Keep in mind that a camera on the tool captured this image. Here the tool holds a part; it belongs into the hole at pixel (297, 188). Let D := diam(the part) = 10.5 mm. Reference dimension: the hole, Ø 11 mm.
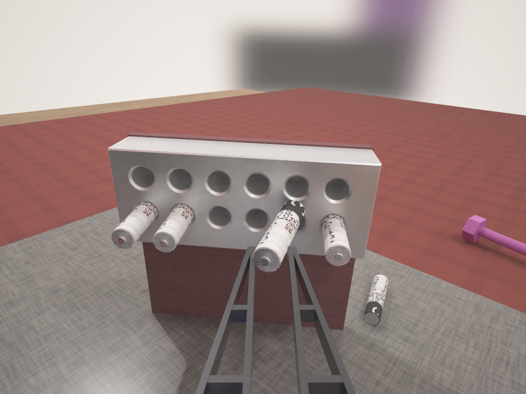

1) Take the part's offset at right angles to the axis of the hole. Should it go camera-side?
Yes.

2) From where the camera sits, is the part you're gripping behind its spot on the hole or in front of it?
Behind

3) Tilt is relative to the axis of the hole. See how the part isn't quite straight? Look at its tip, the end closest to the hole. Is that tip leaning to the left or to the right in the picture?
Right

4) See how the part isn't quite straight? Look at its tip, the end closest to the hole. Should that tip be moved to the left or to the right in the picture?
Left

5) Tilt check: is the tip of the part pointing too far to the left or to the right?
right

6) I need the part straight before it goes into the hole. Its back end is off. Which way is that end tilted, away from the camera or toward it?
Toward the camera.

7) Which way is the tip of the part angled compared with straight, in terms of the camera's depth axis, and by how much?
Away from the camera, 2°

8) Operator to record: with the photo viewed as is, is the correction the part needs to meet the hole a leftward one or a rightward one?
Rightward

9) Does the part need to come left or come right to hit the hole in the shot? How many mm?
Right, 1.2 mm

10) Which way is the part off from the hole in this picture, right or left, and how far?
Left, 1.2 mm
